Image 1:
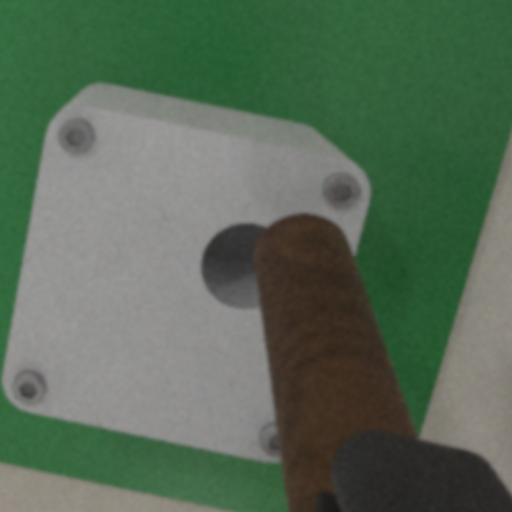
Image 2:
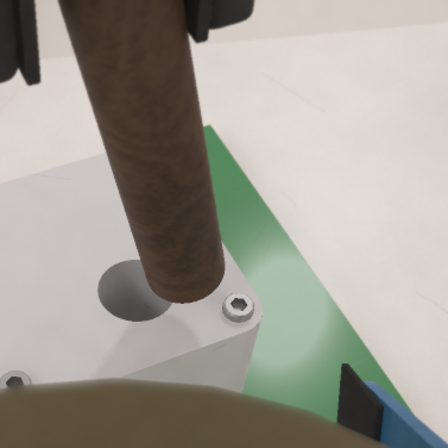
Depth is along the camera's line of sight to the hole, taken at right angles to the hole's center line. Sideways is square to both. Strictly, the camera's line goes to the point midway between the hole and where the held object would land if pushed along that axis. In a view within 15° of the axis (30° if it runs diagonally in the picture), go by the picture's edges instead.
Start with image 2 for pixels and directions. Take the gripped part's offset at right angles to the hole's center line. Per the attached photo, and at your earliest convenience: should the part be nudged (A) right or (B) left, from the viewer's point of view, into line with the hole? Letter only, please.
B
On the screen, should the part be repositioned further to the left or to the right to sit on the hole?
It should be repositioned further to the left.
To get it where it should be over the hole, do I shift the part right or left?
left
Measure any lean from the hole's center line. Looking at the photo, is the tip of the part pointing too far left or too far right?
It's pointing too far right.
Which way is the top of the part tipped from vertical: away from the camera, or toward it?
toward
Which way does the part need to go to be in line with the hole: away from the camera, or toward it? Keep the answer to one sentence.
It needs to go away from the camera.
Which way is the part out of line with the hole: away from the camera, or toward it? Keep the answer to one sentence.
It is out of line toward the camera.
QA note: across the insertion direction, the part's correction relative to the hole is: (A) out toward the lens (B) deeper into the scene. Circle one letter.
B
